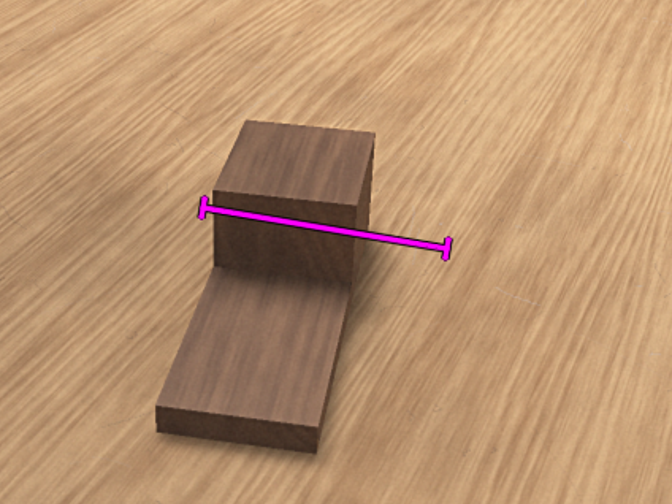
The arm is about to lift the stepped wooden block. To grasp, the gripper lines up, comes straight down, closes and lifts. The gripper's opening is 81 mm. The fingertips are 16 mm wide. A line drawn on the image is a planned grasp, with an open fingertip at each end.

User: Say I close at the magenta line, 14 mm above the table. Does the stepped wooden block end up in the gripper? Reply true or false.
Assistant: true
